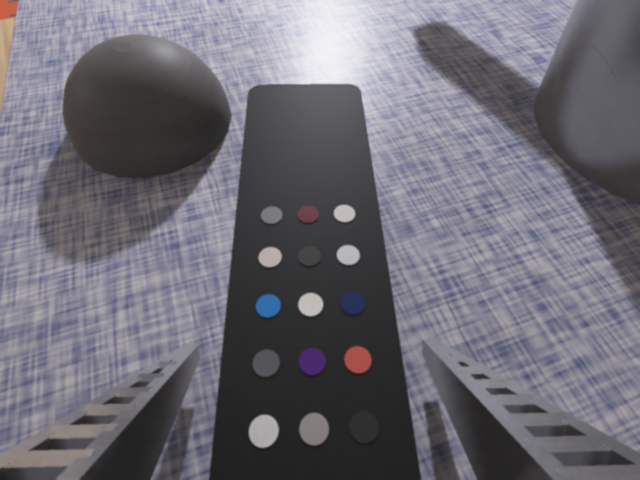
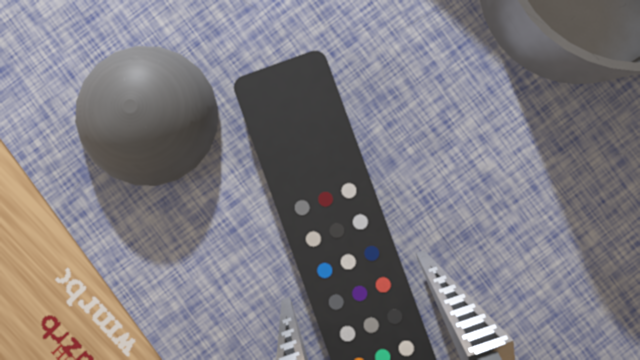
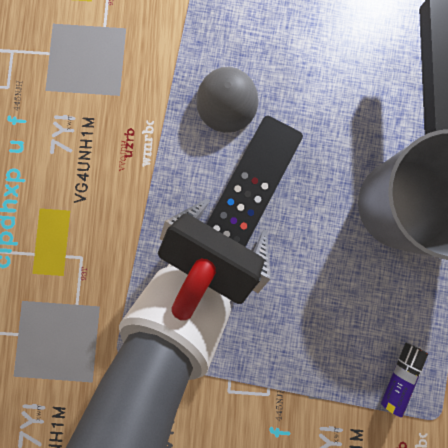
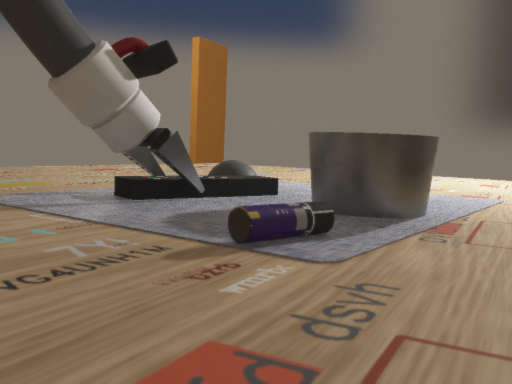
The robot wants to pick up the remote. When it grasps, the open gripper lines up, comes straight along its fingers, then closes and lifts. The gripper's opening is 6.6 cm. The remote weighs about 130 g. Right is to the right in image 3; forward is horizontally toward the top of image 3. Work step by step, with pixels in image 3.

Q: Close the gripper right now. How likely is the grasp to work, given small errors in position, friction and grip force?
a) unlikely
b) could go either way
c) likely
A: Open fingertips: (209, 201) and (262, 230)
Their height above the table: 0.8 cm
Way in: clear.
The fingers overlap it by 1.8 cm from their tips.
Width at the pads: 4.7 cm
Once gripped, the pads press on it head-on.
Weight: about 130 g
Center of mass: (245, 198)
The pads can hold that.
Answer: c
